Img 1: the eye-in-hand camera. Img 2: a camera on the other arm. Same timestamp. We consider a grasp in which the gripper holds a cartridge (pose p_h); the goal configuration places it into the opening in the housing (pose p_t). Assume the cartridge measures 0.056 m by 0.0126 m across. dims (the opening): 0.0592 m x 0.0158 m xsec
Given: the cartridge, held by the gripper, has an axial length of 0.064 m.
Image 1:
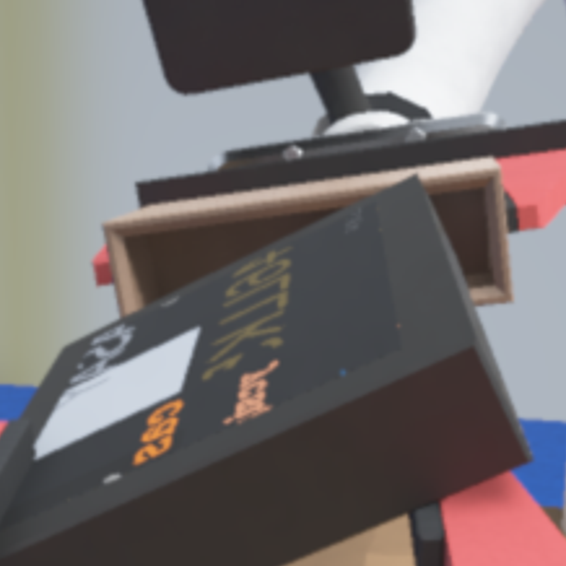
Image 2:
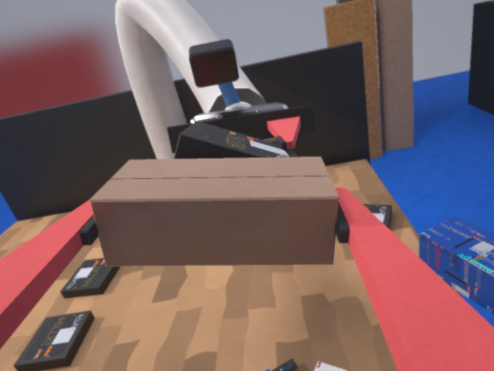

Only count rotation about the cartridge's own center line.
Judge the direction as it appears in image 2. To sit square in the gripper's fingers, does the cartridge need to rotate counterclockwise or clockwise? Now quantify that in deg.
25 degrees counterclockwise
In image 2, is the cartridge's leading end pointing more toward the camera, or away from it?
Toward
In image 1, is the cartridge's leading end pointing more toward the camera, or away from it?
Away
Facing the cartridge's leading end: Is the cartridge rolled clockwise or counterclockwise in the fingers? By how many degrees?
25 degrees clockwise
